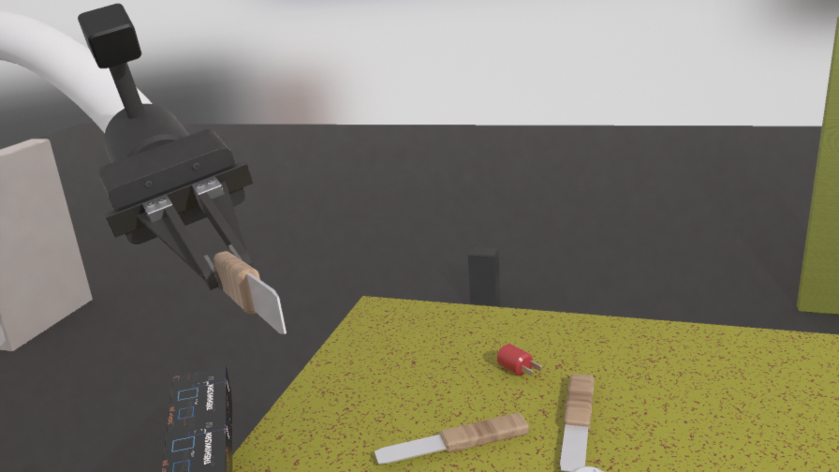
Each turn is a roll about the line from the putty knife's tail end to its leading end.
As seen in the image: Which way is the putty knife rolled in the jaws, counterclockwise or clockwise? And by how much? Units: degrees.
10° clockwise

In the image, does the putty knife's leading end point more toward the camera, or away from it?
toward

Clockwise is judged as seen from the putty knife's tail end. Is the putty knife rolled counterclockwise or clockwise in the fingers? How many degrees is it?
10° counterclockwise

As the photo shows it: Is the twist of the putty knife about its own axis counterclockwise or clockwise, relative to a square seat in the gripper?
clockwise

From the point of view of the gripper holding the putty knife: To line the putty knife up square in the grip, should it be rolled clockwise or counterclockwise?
clockwise
